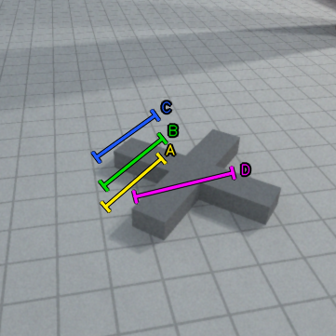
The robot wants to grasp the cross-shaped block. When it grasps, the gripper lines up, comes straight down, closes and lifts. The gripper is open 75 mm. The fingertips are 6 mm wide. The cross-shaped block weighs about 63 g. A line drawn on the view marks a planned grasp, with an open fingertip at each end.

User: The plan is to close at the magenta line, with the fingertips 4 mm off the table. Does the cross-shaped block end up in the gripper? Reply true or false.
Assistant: true
